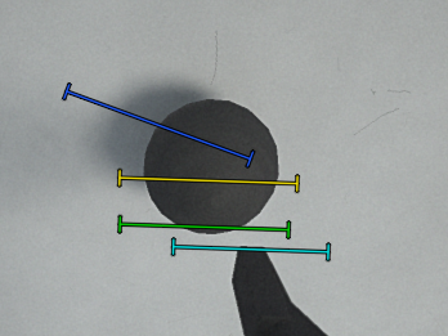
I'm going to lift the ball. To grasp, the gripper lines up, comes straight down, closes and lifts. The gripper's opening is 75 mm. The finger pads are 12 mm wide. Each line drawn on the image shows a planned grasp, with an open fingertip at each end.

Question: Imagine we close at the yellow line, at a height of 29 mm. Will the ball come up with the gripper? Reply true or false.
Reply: true
